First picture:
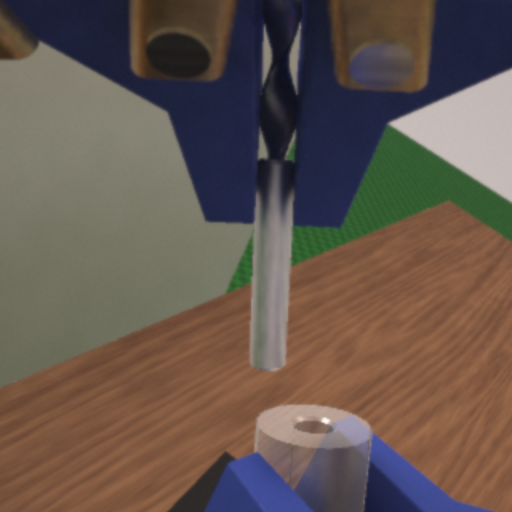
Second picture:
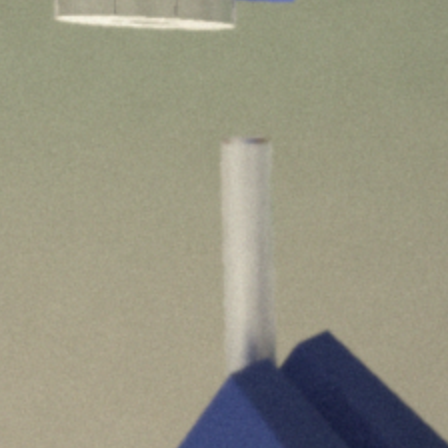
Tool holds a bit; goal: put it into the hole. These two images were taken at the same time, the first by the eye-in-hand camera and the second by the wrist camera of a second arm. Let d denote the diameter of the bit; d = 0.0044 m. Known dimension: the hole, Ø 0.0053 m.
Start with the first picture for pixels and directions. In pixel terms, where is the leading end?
[267, 365]
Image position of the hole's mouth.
[314, 424]
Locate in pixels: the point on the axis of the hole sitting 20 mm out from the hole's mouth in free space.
[328, 276]
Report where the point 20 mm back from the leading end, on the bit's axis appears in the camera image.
[274, 201]
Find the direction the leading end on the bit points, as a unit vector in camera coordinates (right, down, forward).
[-0.05, 0.97, 0.24]
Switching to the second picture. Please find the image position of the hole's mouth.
[145, 22]
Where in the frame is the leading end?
[245, 137]
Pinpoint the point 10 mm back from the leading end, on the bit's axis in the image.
[248, 252]
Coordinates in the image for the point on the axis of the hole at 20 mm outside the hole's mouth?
[134, 256]
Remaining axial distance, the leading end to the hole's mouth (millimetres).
9.5 mm
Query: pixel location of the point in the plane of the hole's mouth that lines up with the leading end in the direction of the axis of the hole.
[251, 28]
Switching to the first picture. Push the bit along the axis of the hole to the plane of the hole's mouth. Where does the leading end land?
[261, 439]
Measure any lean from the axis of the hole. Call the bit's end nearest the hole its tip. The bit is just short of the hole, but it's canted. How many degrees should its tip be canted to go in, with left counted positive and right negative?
+2°
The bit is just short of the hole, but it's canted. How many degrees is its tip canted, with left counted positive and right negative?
-2°
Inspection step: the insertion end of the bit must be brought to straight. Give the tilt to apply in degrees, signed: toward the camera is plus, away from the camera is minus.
4°
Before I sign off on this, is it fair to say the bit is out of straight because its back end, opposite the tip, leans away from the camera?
No
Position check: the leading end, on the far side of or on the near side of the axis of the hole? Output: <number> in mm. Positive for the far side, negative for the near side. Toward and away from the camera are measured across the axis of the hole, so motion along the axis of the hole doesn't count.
-6.5
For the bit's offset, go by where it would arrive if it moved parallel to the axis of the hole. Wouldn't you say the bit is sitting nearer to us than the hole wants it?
Yes
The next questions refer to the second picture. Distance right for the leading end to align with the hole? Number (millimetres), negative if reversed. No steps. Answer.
-9.1
